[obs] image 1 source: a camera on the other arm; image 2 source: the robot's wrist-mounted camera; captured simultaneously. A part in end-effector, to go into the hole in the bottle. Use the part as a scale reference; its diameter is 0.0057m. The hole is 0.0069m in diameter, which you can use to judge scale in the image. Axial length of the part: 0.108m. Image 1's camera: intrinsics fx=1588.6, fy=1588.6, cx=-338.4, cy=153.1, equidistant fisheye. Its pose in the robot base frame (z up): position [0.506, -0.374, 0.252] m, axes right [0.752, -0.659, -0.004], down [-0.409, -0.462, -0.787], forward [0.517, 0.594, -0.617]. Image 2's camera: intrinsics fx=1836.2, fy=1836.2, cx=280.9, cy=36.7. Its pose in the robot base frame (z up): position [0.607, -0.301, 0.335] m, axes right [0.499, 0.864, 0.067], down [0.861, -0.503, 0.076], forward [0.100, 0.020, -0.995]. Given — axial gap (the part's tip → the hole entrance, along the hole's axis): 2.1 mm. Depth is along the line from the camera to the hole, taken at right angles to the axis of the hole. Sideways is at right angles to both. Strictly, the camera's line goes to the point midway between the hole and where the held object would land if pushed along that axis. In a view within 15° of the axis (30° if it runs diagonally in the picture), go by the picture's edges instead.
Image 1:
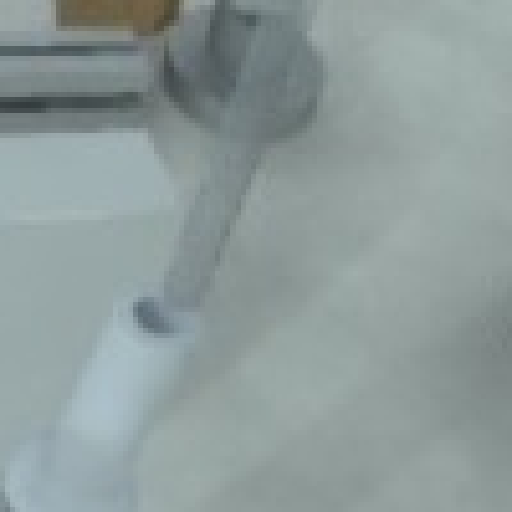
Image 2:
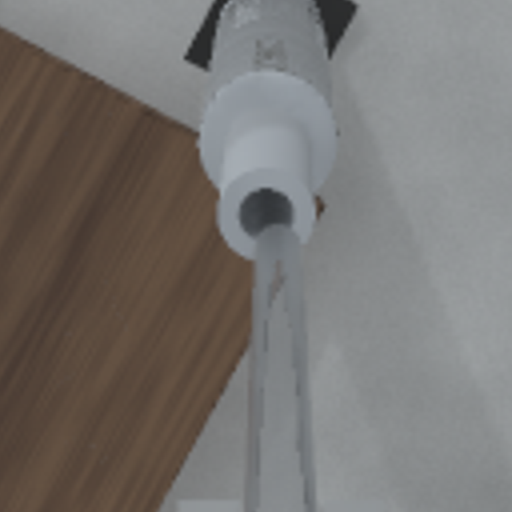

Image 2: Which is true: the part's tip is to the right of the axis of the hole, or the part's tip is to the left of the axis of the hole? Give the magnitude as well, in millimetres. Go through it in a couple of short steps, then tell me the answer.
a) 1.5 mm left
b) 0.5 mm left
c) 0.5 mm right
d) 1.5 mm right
Tip at [278, 247], hole at [266, 215]
Gap along the axis ≈ 2.1 mm
Pushed straight in, it lands at [278, 241]
Its miss has a component of 12.0 px right
Scale that way ≈ 8.18 px/mm
Offset = 12.0 / 8.18 = 1.5 mm
Final answer: d

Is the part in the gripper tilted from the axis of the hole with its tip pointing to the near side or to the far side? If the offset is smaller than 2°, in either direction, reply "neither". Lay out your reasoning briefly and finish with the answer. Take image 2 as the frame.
If it were straight, the part would be seen about 18° from end-on
It's seen about 14° from end-on
Its tail end leans 18 - 14 = 4° to the near side, so its tip points to the far side
Final answer: Far side

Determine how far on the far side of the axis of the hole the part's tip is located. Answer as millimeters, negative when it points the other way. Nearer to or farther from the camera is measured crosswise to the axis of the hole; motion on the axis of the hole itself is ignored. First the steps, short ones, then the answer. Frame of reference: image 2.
Image 2: tip at [278, 247], hole at [266, 215]
Image 1: tip at [181, 296], hole at [158, 316]
Let g be the gap along the axis, d the offset away from image 2's camera, and s the offset to the right in image 2
s ≈ 1.5 mm
In image 2 it looks 3.8 mm out along the axis: 0.29 g + 0.96 d - 0.01 s = 3.8
In image 1 it looks 3.7 mm out along the axis: 0.76 g + 0.43 d + 0.48 s = 3.7
Solving: g = 2.0 mm, d = 3.4 mm
Final answer: 3.4

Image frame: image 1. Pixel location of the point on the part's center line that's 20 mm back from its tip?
[226, 181]

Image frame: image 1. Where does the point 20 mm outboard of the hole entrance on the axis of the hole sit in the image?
[211, 202]

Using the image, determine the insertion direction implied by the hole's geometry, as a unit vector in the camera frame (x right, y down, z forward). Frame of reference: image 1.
[-0.13, 0.76, 0.64]

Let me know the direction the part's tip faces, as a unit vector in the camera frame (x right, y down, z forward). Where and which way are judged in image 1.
[-0.06, 0.75, 0.66]

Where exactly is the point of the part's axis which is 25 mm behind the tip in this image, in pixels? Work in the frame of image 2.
[278, 304]

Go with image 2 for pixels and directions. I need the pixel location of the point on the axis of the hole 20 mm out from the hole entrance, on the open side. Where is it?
[265, 267]

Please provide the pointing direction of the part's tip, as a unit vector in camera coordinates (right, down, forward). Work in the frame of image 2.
[0.00, -0.13, 0.99]

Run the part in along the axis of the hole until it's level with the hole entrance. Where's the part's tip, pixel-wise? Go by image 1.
[175, 307]

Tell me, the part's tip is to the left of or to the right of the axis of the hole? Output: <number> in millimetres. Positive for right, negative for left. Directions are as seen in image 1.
1.5

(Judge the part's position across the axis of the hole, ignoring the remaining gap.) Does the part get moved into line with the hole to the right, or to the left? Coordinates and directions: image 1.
left
